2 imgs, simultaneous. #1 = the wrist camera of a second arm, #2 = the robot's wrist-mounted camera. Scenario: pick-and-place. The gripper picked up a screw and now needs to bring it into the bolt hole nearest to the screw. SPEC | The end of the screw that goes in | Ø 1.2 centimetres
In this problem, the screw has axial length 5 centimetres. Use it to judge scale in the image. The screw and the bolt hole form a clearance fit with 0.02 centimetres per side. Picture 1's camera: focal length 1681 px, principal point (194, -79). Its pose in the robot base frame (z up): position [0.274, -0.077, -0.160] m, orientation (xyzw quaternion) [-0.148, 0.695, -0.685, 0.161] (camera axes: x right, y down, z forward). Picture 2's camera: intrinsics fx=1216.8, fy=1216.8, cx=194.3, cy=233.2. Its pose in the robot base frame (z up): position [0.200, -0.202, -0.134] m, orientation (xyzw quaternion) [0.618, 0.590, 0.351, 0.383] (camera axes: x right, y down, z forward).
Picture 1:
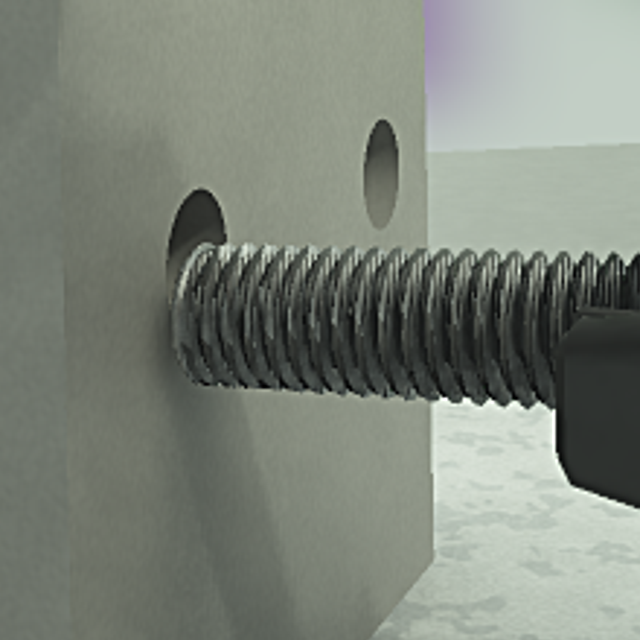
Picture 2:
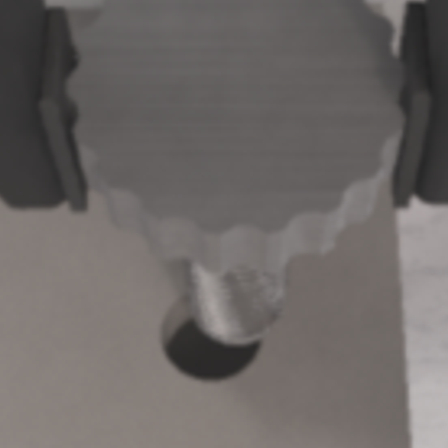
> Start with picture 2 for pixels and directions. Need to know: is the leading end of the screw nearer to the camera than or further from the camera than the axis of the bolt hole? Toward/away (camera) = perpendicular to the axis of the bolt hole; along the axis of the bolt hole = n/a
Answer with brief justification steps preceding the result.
Picture 2: tip at (237, 299), bolt hole at (211, 333)
Picture 1: tip at (200, 313), bolt hole at (197, 261)
Let g be the gap along the axis, d the offset away from picture 2's camera, and s the offset to the right in picture 2
s ≈ 3.5 mm
In picture 2 it looks 3.7 mm out along the axis: 0.39 g + 0.92 d - 0.03 s = 3.7
In picture 1 it looks 0.6 mm out along the axis: 0.91 g + 0.13 d - 0.4 s = 0.6
Solving: g = 1.7 mm, d = 3.4 mm
Answer: Further
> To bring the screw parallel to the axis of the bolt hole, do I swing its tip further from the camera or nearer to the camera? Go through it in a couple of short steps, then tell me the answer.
Tip at (237, 299)
50 mm back along its center line: (236, 81)
If it were straight, that would be at (221, 57)
The difference has a component of 25.1 px nearer to the camera
At about 9.75 px/mm, that's 25.1 / 9.75 = 2.6 mm
Its tail end leans asin(2.6 / 50) = 3° that way, so its tip points further from the camera
Answer: Nearer
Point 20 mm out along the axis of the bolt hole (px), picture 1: (419, 278)
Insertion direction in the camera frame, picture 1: [-0.90, 0.01, 0.43]
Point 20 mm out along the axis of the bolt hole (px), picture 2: (203, 260)
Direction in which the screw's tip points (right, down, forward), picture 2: [0.03, 0.42, 0.91]
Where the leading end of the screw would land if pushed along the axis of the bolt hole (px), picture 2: (237, 305)
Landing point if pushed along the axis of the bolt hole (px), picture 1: (182, 312)
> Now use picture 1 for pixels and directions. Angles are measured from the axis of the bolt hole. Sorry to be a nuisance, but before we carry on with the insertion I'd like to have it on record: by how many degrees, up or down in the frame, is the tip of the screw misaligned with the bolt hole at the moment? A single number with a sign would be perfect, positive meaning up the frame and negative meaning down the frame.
-2°
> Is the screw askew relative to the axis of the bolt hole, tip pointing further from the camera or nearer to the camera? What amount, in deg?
Further, 2°
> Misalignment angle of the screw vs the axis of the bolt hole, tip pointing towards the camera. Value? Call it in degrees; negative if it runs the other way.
-2
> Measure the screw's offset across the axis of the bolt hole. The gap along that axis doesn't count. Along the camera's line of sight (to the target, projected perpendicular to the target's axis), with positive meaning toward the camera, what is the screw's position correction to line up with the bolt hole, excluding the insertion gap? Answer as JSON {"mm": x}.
{"mm": -2.2}
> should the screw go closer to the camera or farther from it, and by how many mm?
farther from the camera, 2.2 mm
